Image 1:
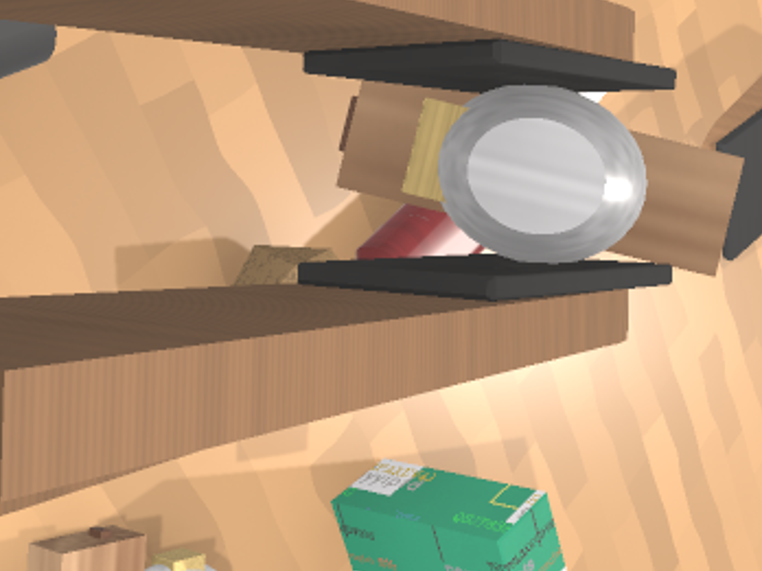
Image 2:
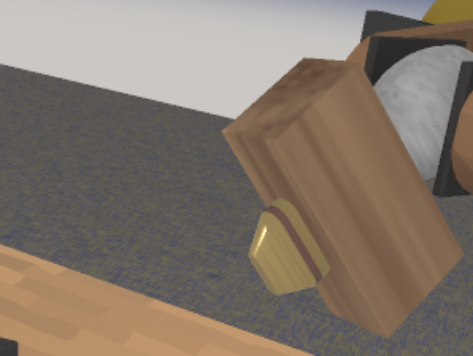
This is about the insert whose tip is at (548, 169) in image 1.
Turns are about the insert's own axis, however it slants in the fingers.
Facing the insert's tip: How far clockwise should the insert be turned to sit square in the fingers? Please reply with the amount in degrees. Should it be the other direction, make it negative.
13

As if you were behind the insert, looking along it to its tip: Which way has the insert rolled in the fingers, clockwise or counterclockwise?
clockwise

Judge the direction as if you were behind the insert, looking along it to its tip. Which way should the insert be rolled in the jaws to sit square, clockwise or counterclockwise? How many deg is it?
counterclockwise, 13°

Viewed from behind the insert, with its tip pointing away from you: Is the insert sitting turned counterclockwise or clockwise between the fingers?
clockwise
